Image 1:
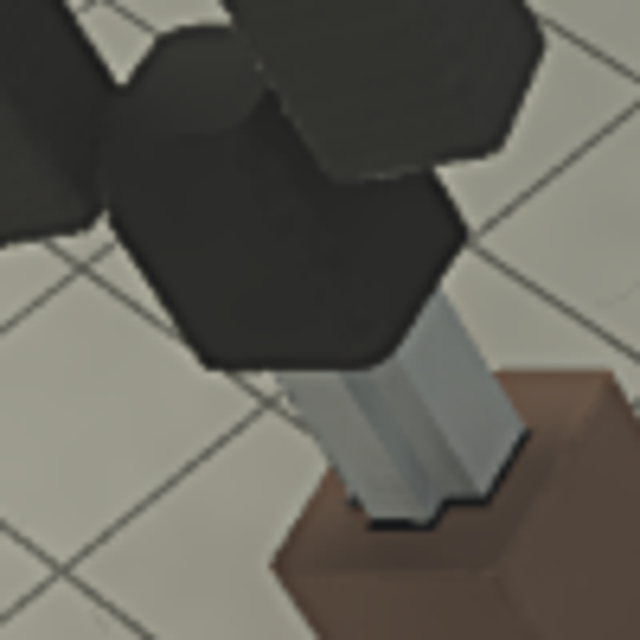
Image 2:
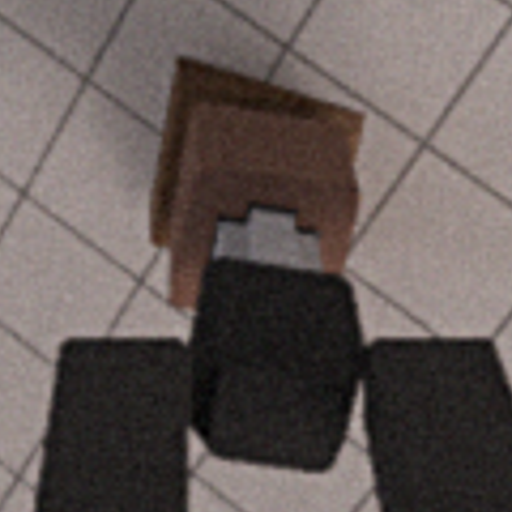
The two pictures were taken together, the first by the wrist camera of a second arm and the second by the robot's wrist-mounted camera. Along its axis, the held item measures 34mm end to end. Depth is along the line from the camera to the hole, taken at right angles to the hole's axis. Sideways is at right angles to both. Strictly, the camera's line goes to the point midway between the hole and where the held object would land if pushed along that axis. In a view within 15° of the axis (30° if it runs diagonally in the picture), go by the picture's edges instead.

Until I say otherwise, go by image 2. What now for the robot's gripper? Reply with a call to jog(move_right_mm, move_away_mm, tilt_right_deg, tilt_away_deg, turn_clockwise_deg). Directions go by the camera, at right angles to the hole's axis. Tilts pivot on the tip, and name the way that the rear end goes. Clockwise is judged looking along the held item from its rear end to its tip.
jog(0.0, -0.1, 0, 0, 0)
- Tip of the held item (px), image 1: (437, 464)
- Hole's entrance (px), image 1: (438, 467)
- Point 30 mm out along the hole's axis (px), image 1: (227, 132)
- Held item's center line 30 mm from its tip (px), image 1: (229, 126)
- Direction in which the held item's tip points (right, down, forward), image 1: [0.42, 0.63, 0.66]
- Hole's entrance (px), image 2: (263, 250)
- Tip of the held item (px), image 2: (263, 251)
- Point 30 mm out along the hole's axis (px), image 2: (278, 394)
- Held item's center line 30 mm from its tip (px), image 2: (276, 398)
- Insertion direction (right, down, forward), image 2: [0.00, -0.35, 0.94]
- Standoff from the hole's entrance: 0.2 mm
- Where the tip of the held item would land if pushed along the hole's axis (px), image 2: (263, 251)
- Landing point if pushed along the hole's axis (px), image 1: (439, 466)
